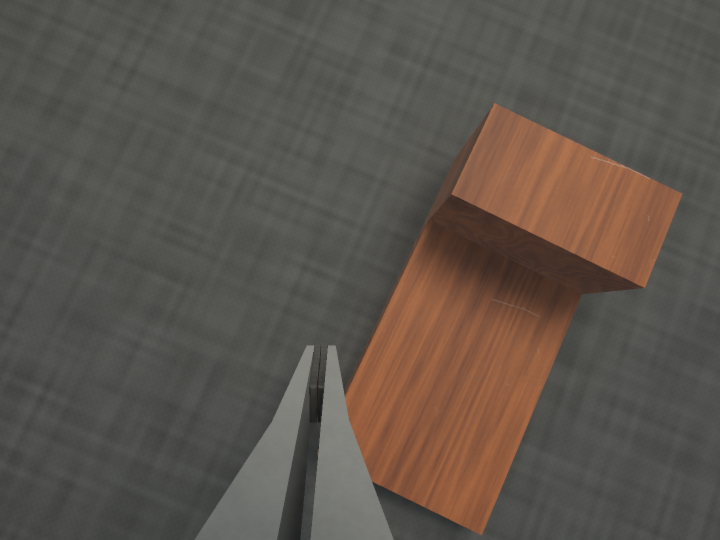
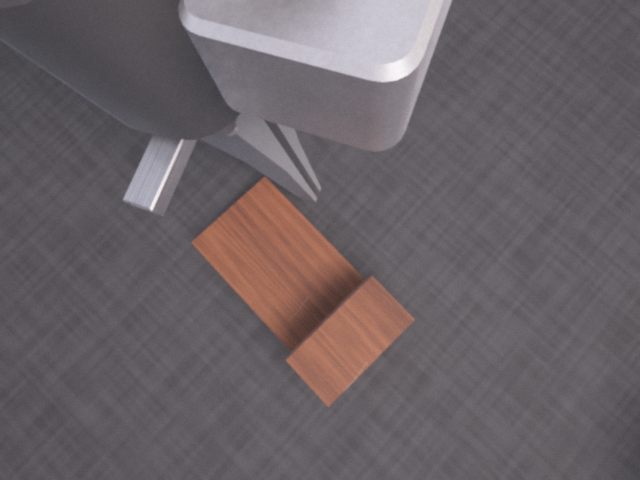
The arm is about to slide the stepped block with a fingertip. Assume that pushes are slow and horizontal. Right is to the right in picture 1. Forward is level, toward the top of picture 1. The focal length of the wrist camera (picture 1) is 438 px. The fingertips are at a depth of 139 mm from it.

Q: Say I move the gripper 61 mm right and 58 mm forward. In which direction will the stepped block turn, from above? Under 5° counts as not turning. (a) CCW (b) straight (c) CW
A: c

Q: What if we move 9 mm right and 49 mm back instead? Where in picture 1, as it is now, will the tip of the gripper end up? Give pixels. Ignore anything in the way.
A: [348, 520]

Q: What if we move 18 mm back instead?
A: [321, 418]

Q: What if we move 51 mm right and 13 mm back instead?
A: [479, 401]
